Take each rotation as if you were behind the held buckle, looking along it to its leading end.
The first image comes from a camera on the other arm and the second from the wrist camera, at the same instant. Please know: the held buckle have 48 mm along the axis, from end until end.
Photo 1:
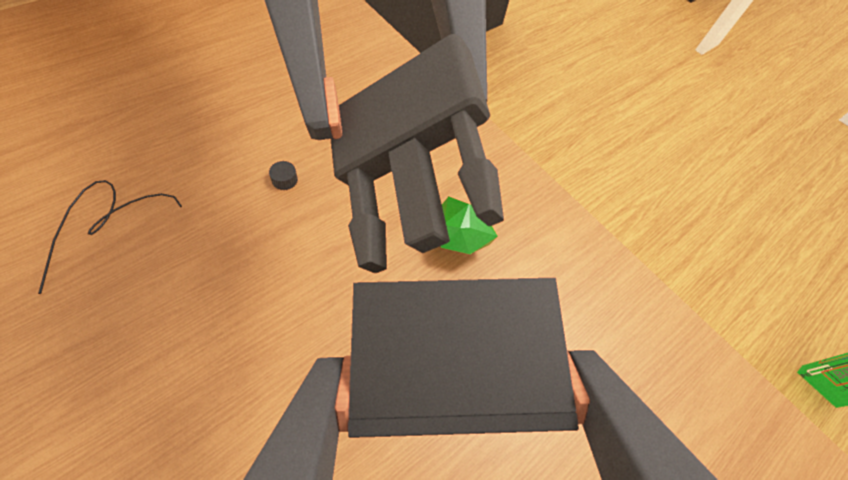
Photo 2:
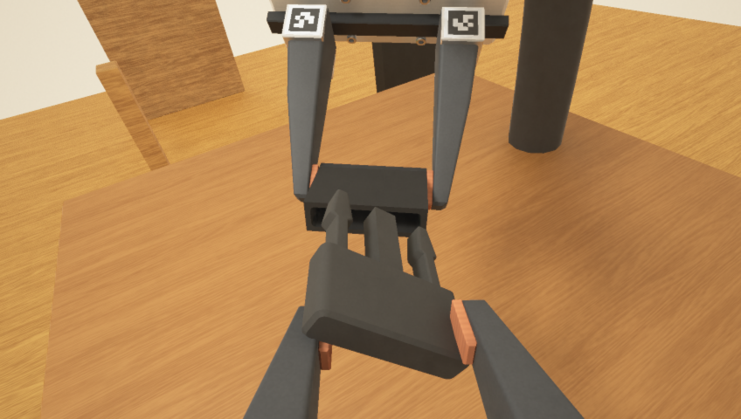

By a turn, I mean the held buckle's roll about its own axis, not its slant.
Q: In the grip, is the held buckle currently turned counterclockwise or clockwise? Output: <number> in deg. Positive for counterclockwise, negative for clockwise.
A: -31
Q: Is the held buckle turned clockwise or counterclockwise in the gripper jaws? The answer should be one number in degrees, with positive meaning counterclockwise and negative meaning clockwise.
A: -31
